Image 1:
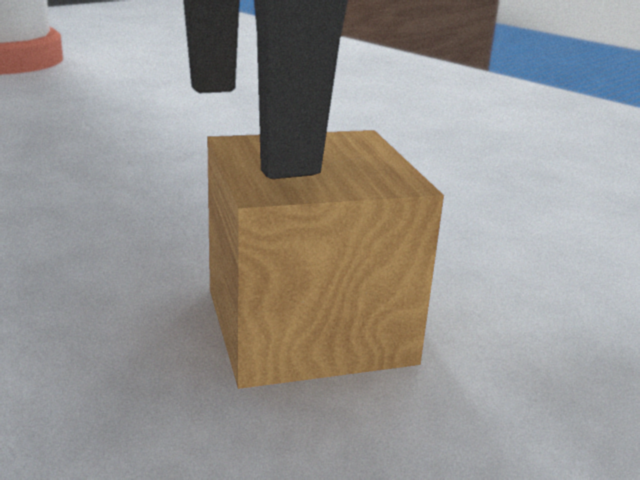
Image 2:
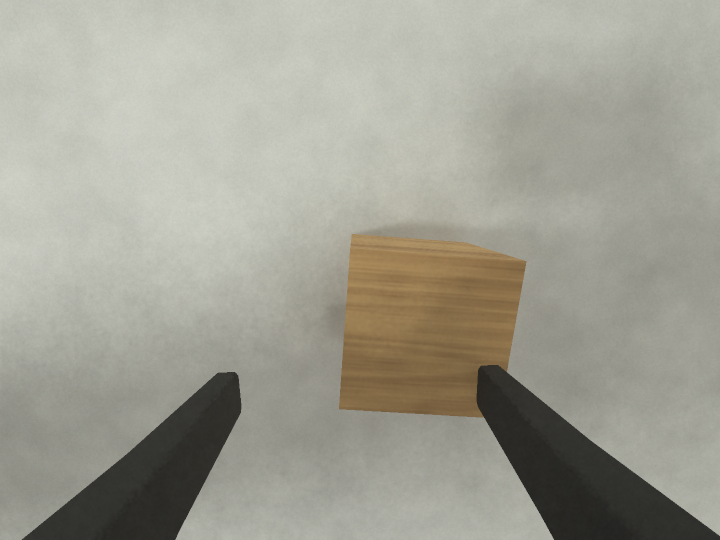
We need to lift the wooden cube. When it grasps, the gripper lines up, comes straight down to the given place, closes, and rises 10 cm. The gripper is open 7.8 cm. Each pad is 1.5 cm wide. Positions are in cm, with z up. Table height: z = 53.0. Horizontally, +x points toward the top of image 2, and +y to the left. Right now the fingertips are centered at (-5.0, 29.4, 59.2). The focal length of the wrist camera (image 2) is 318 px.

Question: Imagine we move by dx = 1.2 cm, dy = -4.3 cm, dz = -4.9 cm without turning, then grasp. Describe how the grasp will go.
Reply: A finger hits the wooden cube on the way in.
